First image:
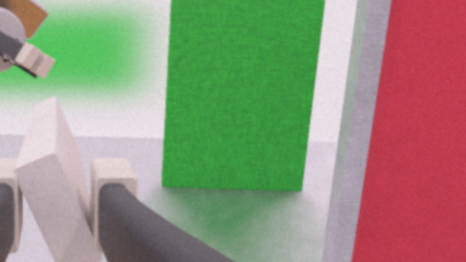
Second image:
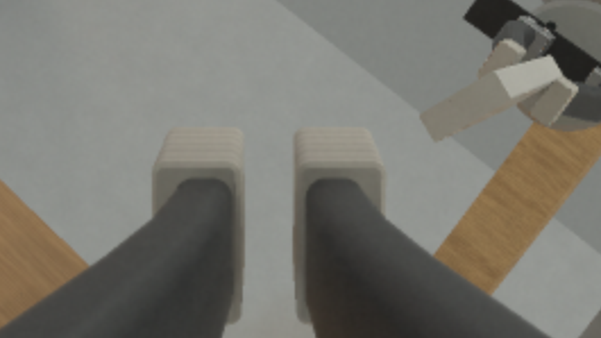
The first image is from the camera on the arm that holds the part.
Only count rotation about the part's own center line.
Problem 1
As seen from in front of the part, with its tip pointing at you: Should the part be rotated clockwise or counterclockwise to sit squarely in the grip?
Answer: counterclockwise
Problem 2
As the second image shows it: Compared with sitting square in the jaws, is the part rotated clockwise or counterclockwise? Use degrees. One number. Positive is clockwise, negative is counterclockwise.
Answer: 23
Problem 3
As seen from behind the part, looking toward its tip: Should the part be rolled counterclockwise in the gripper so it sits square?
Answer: no
